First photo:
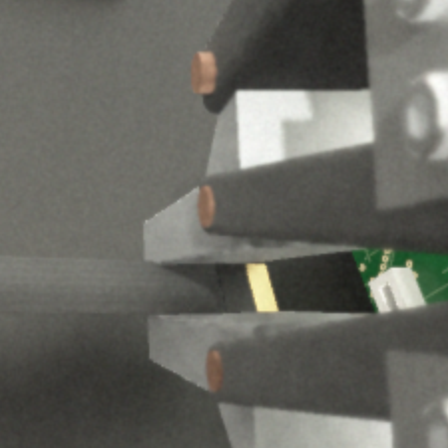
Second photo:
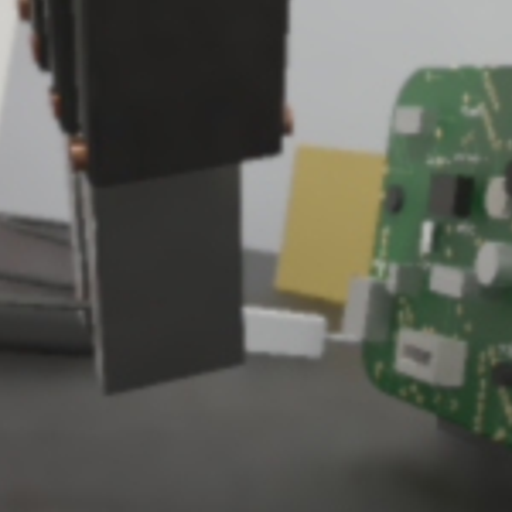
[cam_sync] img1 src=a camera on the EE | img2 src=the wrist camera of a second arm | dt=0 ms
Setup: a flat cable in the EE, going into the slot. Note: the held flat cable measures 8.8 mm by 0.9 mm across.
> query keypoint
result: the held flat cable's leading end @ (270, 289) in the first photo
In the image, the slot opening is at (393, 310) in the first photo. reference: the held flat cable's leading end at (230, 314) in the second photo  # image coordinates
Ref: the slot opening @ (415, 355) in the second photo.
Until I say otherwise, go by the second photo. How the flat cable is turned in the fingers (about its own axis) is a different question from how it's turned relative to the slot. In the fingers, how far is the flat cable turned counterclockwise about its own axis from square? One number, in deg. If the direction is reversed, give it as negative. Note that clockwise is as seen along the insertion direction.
23
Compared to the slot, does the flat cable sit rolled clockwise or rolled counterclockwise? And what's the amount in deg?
clockwise, 1°
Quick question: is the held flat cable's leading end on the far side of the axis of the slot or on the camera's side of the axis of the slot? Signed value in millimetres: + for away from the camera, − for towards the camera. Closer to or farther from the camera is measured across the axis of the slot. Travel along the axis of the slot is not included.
2
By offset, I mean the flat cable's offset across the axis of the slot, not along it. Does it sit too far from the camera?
Yes.
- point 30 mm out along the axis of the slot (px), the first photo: (264, 314)
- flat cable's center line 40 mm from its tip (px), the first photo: (47, 285)
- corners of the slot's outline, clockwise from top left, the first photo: (380, 288), (387, 283), (407, 332), (399, 336)
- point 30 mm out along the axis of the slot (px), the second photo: (236, 343)
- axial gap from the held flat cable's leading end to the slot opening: 31 mm
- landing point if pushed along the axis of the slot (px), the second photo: (411, 329)
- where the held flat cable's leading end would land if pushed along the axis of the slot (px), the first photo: (401, 286)
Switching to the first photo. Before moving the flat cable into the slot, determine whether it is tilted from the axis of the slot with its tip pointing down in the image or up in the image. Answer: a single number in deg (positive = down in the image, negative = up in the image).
2
